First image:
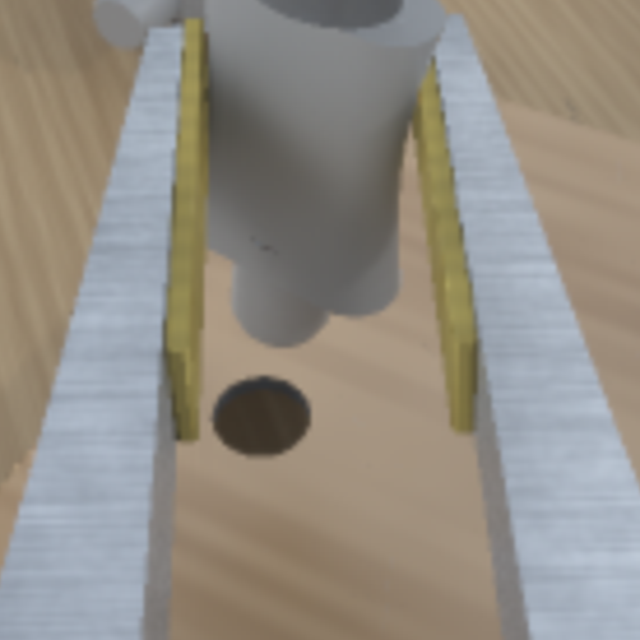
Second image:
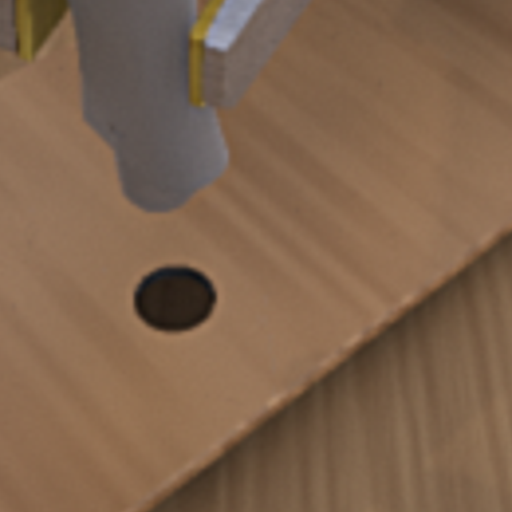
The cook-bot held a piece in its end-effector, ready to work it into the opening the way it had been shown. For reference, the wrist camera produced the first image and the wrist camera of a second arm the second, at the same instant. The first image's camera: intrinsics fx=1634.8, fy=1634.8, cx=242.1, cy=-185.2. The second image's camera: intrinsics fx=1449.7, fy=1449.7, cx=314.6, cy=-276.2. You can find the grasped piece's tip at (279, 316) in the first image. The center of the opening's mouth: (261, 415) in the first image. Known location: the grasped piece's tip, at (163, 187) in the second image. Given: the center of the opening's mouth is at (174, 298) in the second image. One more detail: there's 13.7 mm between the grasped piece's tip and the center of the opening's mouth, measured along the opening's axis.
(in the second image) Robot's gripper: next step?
Swing the piece's upper end 8° right, pivoting on its tip. Move the piece 1 mm right and 2 mm to the near side. Then guide it straight in.
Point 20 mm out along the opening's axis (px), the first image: (251, 247)
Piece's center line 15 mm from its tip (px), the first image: (297, 174)
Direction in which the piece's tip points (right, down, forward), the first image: [-0.09, 0.88, 0.47]
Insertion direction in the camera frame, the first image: [0.04, 0.87, 0.50]
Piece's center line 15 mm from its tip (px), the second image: (142, 74)
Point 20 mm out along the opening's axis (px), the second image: (175, 157)
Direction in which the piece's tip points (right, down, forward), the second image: [0.08, 0.88, 0.46]
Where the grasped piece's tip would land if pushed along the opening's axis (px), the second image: (163, 282)
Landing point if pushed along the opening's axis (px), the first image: (284, 429)
